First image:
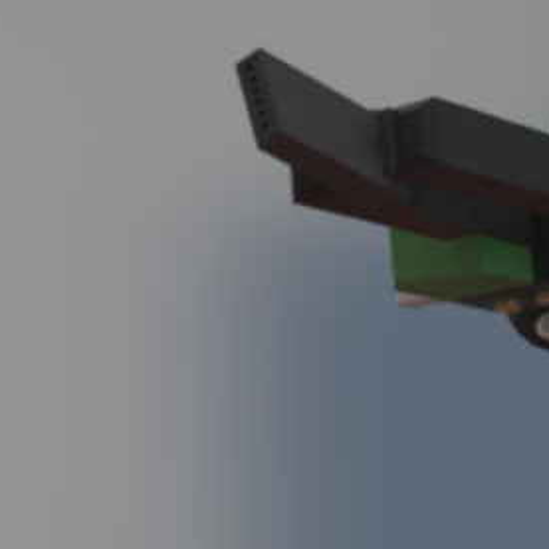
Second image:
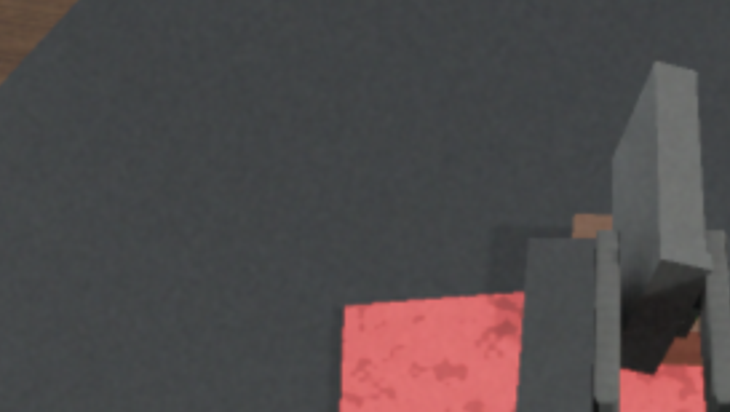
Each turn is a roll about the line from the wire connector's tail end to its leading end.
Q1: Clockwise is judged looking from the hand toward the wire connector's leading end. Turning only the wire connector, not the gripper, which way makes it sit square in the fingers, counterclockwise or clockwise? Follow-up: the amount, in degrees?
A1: 18° counterclockwise

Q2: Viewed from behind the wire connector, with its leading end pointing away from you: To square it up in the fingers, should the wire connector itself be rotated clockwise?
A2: no

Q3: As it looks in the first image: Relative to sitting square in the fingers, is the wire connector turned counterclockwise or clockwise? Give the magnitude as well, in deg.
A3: 18° counterclockwise
